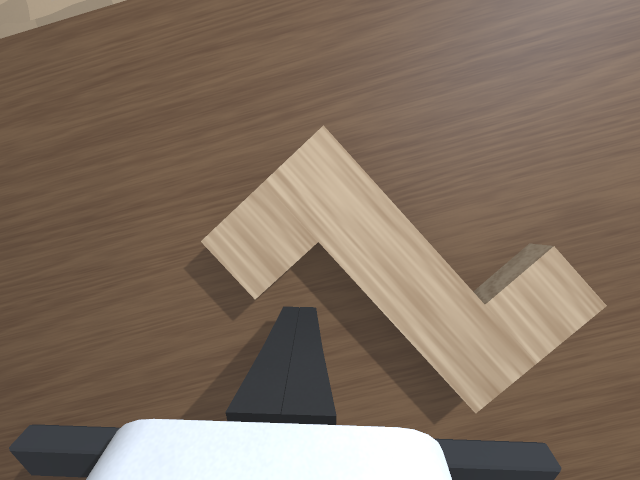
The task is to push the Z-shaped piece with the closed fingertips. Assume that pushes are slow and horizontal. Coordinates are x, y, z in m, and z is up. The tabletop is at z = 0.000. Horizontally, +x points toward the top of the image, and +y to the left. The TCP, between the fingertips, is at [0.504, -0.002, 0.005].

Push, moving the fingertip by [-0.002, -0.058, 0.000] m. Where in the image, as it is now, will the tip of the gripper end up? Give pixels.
[445, 326]

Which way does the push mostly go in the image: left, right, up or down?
right

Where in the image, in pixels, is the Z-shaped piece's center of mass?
[397, 270]

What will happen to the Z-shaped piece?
It slides, and turns counterclockwise by about 15° (seen from above).
